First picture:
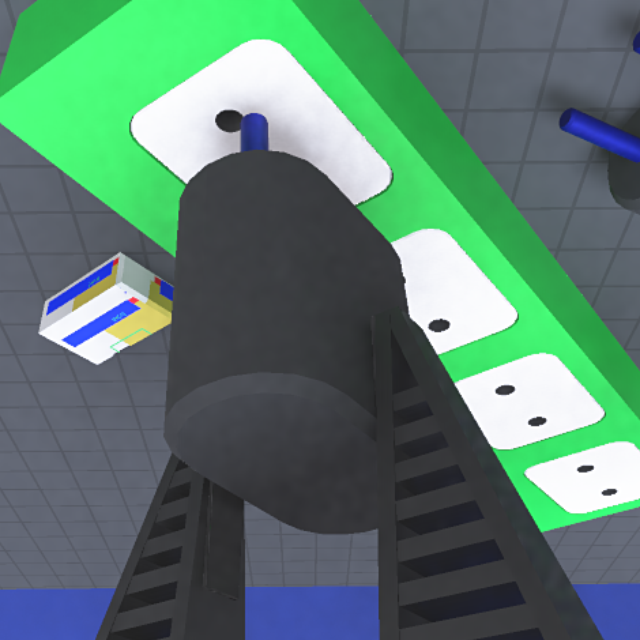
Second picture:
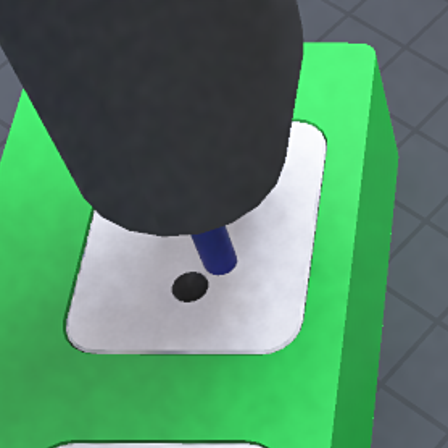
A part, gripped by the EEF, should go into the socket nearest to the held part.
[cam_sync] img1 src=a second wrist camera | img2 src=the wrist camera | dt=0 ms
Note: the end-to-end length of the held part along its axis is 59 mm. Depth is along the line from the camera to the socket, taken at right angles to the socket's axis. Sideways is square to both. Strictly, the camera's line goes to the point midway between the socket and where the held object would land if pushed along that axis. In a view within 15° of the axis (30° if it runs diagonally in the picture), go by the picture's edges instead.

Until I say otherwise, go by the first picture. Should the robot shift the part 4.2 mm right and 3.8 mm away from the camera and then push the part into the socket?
No. That move goes the wrong way. Swing the part's tail end 2° left and 4° away from the camera, pivoting on its tip. Move the part 4.2 mm left and 3.8 mm away from the camera. Then push it straight in.
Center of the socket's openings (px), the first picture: [265, 155]
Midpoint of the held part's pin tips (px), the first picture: [290, 159]
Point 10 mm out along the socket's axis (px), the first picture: [264, 197]
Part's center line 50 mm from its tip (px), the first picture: [304, 408]
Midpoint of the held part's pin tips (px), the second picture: [232, 206]
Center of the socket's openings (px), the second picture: [201, 229]
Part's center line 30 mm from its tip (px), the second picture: [173, 37]
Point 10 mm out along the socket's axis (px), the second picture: [177, 184]
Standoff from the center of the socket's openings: 4.9 mm
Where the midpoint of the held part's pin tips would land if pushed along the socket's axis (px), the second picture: [242, 226]
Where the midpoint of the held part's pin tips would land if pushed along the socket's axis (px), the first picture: [290, 139]
